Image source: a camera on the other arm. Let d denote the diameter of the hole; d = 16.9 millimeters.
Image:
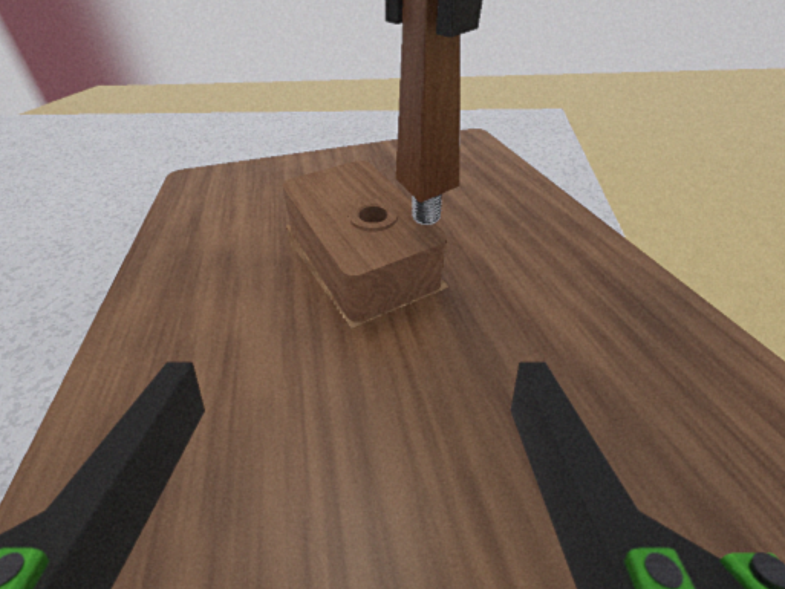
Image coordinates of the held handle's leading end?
(426, 216)
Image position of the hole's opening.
(373, 212)
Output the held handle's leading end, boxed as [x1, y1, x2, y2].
[413, 207, 439, 225]
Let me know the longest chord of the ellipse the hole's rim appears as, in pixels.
29
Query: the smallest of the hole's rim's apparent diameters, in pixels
17
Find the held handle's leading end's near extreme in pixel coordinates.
(426, 225)
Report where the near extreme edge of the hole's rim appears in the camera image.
(372, 221)
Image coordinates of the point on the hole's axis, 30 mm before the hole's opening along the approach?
(371, 166)
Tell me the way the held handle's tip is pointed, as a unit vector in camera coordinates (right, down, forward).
[0.06, 0.64, 0.77]
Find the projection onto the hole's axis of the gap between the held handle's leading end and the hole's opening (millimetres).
4.8
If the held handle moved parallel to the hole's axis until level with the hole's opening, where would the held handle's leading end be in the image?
(425, 223)
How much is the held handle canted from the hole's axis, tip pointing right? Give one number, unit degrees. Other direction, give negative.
3
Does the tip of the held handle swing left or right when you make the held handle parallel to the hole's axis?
left
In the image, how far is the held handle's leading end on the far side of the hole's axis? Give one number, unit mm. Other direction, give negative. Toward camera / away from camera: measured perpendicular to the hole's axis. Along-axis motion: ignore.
-8.7
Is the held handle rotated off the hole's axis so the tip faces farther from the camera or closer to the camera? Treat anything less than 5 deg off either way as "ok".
farther
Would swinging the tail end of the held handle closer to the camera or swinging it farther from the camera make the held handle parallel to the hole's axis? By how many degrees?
7 deg farther
